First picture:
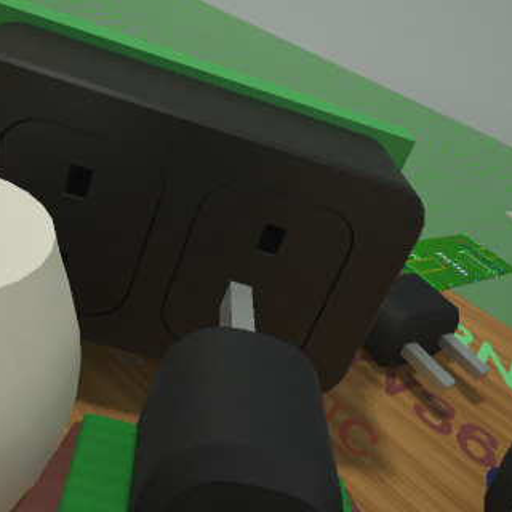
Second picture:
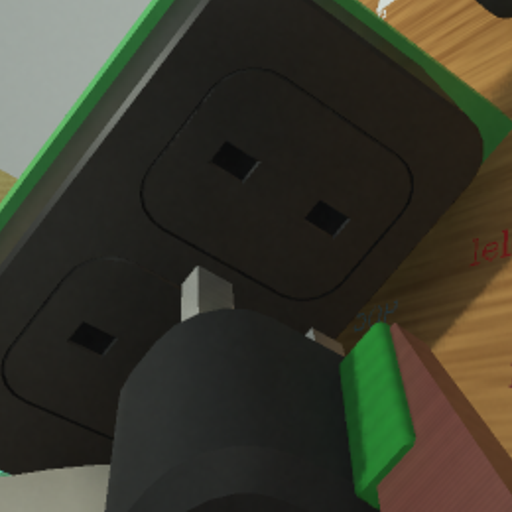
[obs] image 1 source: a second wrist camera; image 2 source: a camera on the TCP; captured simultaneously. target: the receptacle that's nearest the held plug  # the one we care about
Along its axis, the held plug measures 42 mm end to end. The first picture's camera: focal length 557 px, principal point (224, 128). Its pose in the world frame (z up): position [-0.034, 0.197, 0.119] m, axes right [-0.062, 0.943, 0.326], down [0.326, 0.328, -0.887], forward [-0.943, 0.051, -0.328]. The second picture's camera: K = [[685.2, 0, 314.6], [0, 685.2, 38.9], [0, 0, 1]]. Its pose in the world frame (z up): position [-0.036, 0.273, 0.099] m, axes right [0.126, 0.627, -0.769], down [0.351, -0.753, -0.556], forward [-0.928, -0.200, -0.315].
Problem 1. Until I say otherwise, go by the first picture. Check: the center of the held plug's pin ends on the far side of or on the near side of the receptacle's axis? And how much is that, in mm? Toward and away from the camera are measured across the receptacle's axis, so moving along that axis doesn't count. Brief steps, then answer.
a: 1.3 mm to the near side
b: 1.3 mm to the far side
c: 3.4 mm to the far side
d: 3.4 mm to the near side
The first picture: leading end at (216, 340), receptacle at (254, 279)
The second picture: leading end at (264, 313), receptacle at (281, 191)
Let g be the gap along the axis, d the offset away from the first picture's camera, and s the offset to the right in the first picture
s ≈ -8.6 mm
In the first picture it looks 10.8 mm out along the axis: 0.58 g + 0.81 d + 0.04 s = 10.8
In the second picture it looks -7.1 mm across the axis (right is positive): 0.88 d + 0.48 s = -7.1
Solving: g = 23.9 mm, d = -3.4 mm
So: d
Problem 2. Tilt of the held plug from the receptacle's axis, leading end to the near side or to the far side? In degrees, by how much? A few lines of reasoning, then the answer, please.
Leading end at (216, 340)
30 mm back along its center line: (214, 490)
If it were straight, that would be at (214, 490)
The difference has a component of 0.0 px to the far side
At about 5.02 px/mm, that's 0.0 / 5.02 = 0.0 mm
Its tail end leans asin(0.0 / 30) = 0° that way
So: 0°
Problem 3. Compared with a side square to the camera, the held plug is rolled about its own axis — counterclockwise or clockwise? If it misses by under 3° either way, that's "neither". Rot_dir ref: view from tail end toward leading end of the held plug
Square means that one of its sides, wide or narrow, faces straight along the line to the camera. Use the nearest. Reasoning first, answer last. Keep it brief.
Across its leading end, its midline runs from (206, 338) to (226, 343)
Square to the camera, that would run from (205, 340) to (226, 340)
So it's rolled about 18° clockwise
So: Clockwise
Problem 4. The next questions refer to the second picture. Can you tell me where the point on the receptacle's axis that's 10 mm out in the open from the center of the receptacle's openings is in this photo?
(289, 221)
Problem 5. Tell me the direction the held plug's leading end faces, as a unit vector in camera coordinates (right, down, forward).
[-0.17, -0.30, 0.94]
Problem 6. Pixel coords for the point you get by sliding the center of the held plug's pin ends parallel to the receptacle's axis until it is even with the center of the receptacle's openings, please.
(252, 228)
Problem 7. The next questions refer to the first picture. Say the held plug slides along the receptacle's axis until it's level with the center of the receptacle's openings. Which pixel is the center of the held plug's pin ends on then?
(217, 268)
